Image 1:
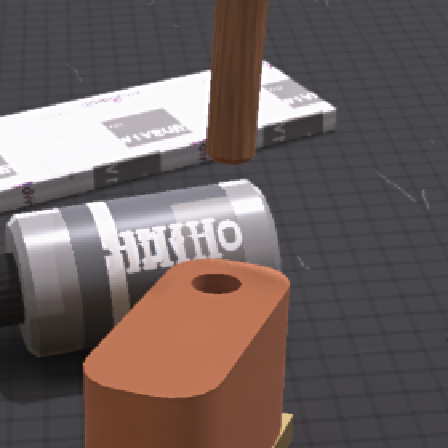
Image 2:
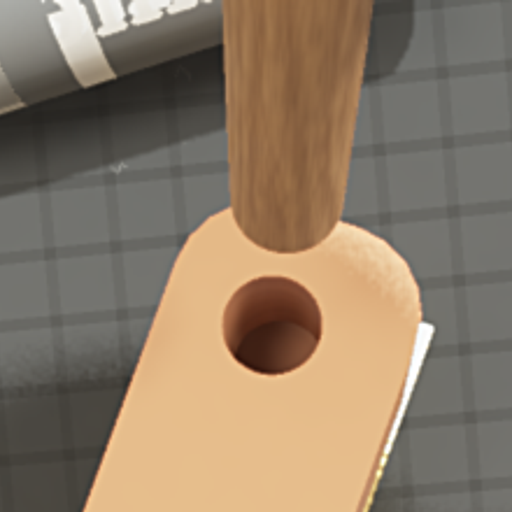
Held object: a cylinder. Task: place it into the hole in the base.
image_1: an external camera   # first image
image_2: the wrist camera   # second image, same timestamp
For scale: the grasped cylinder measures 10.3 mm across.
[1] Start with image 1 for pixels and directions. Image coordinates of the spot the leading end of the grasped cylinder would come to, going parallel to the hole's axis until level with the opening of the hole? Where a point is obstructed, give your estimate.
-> [225, 272]
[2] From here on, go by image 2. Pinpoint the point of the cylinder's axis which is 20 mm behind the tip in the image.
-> [290, 123]
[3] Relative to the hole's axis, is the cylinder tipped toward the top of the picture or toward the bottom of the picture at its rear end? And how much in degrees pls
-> 3° up
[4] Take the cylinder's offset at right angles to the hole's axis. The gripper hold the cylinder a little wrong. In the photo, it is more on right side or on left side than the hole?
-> Right side
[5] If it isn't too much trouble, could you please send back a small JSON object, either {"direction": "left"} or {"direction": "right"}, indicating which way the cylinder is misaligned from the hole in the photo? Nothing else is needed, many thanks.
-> {"direction": "right"}
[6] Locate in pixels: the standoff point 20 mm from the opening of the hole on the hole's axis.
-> [265, 281]
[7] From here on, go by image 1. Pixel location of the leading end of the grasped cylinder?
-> [229, 159]
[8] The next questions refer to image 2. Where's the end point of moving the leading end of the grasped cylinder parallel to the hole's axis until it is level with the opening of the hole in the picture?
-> [292, 268]
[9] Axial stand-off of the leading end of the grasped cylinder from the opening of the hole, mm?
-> 25.3 mm
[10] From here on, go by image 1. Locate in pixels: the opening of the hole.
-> [216, 283]
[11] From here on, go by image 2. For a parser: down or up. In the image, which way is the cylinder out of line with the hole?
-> up
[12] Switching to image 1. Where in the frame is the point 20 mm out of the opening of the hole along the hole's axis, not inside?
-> [219, 193]
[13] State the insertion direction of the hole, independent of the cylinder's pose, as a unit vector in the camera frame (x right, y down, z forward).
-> [-0.02, 0.88, 0.48]
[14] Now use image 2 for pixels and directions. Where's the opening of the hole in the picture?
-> [272, 325]
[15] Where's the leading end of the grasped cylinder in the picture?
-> [286, 203]
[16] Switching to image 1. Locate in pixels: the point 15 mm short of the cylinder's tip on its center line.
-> [235, 86]
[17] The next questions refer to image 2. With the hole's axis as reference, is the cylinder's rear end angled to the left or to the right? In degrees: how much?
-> 2° right
